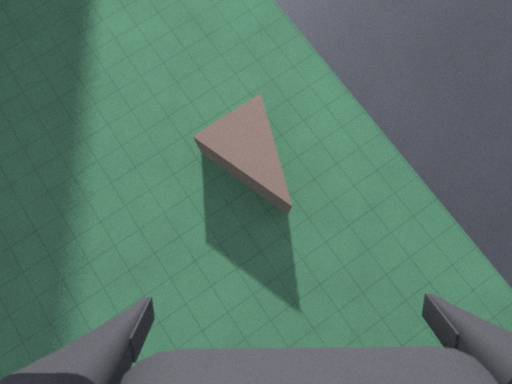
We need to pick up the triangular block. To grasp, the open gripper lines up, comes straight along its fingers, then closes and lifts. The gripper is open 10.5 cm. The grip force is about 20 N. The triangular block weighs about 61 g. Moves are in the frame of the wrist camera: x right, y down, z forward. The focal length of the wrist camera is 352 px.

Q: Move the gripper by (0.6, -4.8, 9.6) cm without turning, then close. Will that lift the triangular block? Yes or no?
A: Yes

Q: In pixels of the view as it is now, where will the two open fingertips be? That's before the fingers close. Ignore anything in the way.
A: (204, 187) and (363, 184)

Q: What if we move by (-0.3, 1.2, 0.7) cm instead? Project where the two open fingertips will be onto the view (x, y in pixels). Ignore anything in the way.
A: (150, 330) and (407, 327)

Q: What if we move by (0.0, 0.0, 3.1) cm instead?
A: (172, 286) and (392, 283)

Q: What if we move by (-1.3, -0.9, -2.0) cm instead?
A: (95, 299) and (411, 295)

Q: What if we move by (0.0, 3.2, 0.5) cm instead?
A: (157, 381) and (416, 379)

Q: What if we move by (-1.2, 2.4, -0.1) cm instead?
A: (122, 371) and (393, 368)
